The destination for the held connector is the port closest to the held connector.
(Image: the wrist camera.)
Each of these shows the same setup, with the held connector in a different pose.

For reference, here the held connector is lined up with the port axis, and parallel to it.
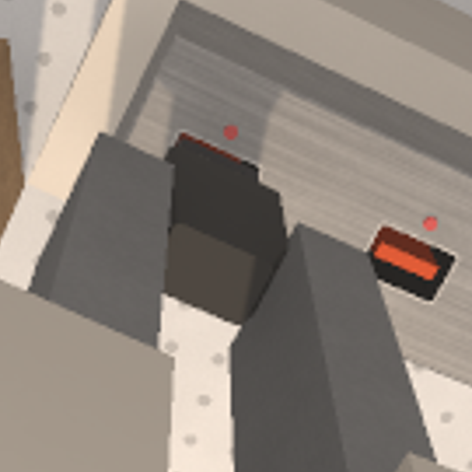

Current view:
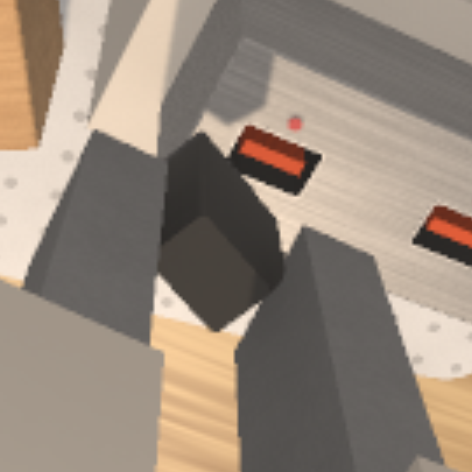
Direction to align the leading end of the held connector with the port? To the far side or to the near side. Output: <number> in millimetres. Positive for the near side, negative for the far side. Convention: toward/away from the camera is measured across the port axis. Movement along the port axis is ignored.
-2
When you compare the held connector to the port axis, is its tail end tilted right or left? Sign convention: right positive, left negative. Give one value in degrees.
+1
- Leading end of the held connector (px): (209,176)
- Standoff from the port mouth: 7 mm

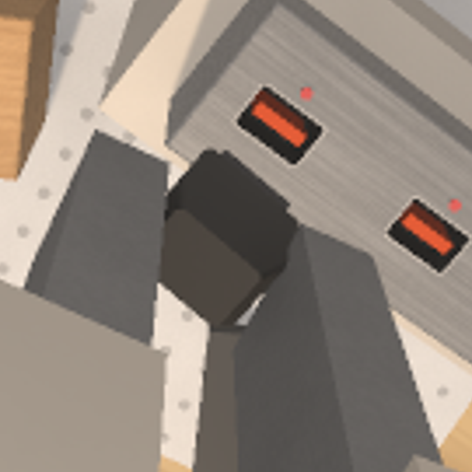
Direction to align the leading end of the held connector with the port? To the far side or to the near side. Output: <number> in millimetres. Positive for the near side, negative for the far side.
+1
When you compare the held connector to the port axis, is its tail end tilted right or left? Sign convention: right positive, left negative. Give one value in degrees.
-8
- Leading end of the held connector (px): (241,195)
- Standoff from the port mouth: 28 mm

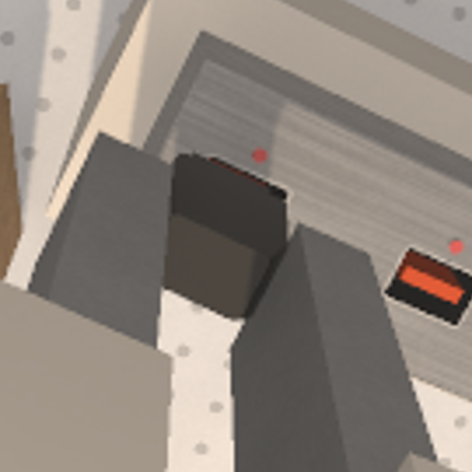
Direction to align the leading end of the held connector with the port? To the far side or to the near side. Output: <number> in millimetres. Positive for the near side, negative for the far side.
-1
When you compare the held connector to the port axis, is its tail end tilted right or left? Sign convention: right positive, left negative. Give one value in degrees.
-4
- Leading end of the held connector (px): (219,193)
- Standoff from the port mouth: 1 mm

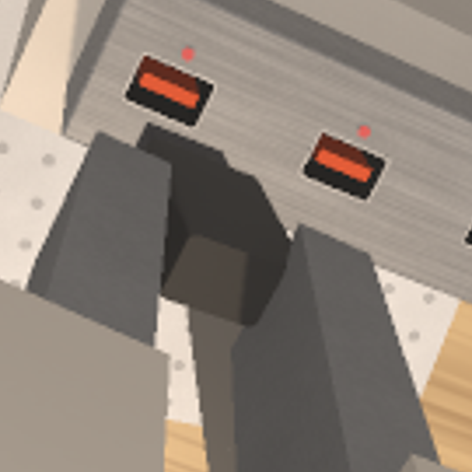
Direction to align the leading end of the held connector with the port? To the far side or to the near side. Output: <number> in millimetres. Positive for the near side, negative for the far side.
+1
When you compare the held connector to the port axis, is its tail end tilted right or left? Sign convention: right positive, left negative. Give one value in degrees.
+5
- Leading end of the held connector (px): (174,159)
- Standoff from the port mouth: 27 mm

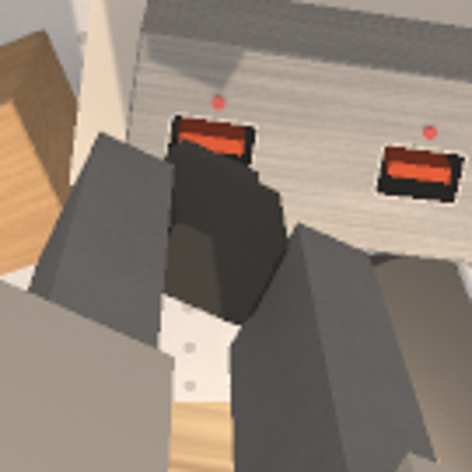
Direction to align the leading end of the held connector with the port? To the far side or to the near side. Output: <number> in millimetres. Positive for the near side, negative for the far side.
0
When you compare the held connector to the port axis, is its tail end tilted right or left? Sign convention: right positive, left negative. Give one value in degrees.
+1
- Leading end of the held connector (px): (209,176)
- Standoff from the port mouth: 12 mm

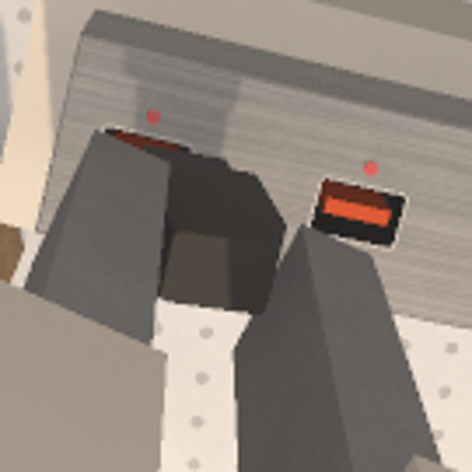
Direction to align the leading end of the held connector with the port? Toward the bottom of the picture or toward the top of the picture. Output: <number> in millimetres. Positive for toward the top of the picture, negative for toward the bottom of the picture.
+1
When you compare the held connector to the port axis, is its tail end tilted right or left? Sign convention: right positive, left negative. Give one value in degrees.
+8
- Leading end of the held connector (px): (180,176)
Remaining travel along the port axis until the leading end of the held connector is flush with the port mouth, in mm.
Hard to tell when looking along the axis: roughly 1 to 19 mm. A look from the side would settle it.
